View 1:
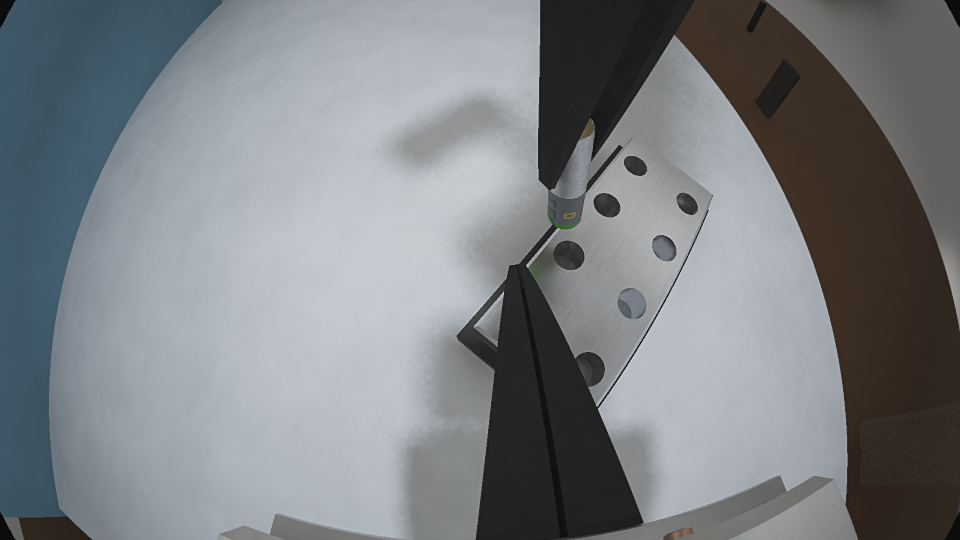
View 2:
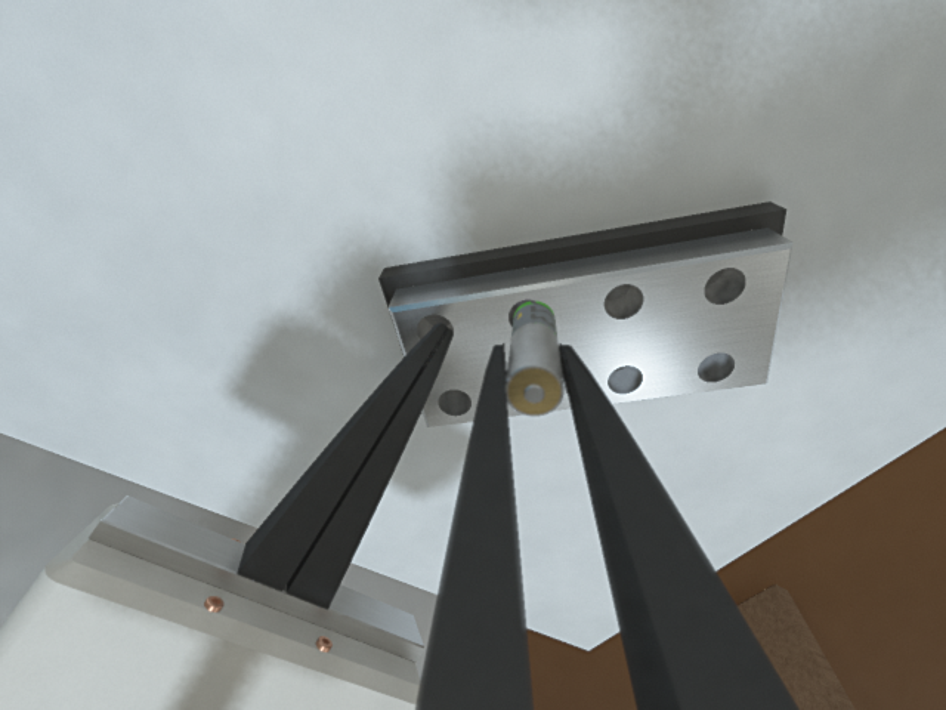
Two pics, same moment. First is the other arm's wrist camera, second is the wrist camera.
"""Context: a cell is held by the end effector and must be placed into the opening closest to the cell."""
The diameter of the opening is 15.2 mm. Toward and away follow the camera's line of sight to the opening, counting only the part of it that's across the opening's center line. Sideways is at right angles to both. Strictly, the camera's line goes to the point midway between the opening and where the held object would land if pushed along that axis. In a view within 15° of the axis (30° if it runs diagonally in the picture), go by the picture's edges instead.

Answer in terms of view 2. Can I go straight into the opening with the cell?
No. Tilt the cell's back end 3° to the right and 8° further from the camera, pivoting on its tip. Move the cell 2.3 mm to the left and 10.1 mm further from the camera. Then slide it straight in.
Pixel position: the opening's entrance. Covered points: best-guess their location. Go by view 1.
(569, 255)
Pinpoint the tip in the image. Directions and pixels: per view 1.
(564, 215)
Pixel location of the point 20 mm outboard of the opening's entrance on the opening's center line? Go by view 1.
(580, 235)
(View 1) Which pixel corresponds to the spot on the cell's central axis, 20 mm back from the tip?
(567, 185)
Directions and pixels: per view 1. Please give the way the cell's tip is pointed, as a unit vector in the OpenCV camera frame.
[0.16, 0.41, 0.90]
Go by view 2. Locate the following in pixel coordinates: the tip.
(534, 320)
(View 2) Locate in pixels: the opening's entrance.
(527, 317)
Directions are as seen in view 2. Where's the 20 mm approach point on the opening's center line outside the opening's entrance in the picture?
(531, 342)
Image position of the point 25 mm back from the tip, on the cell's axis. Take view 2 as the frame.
(534, 350)
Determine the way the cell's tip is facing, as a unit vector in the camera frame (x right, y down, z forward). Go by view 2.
[0.11, -0.41, 0.91]
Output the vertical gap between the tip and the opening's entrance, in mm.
22.3 mm
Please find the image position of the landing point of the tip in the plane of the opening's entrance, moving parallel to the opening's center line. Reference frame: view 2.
(529, 293)
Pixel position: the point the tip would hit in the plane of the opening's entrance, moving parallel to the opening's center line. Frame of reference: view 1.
(554, 239)
